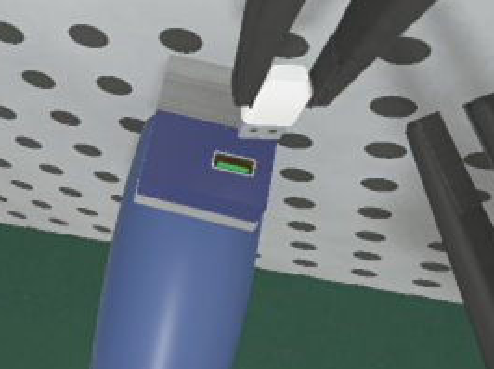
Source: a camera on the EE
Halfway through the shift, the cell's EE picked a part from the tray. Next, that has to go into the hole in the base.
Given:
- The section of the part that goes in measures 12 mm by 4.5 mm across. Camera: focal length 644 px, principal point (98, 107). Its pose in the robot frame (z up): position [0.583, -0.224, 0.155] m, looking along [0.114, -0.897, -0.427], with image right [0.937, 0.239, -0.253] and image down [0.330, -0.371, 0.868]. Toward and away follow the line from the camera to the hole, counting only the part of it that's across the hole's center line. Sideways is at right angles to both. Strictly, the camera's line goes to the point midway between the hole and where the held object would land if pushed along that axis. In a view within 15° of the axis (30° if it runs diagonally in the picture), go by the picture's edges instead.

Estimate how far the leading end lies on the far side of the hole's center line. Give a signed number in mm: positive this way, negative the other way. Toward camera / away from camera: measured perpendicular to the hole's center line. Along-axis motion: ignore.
3.3

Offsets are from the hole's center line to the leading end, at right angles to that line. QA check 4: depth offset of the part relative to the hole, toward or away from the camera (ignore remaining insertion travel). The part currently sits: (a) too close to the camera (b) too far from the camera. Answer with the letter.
b

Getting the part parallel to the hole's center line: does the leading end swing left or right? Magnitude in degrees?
0 deg

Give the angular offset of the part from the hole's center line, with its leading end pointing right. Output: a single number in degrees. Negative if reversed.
0

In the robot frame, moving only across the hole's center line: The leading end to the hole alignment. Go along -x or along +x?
-x

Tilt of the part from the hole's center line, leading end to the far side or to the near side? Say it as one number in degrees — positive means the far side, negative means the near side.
0

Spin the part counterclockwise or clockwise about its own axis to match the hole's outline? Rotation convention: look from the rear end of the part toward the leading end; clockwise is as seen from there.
Clockwise

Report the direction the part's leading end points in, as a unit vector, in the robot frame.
[0.25, -0.97, 0.00]

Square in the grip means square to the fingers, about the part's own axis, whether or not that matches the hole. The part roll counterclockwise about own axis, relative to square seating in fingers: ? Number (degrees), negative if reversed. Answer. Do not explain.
-3

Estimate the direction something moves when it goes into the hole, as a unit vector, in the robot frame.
[0.25, -0.97, 0.00]

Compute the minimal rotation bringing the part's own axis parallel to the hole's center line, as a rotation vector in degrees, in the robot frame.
[0, 0, 0]

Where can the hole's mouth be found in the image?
(233, 163)

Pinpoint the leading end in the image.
(258, 131)

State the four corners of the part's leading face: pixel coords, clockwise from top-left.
(237, 123), (278, 125), (279, 139), (237, 137)

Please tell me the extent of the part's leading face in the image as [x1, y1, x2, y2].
[237, 123, 279, 139]

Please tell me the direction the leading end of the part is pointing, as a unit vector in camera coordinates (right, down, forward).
[0.01, 0.44, 0.90]

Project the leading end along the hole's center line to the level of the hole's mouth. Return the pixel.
(244, 158)

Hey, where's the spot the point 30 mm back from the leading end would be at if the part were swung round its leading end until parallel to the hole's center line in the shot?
(284, 82)
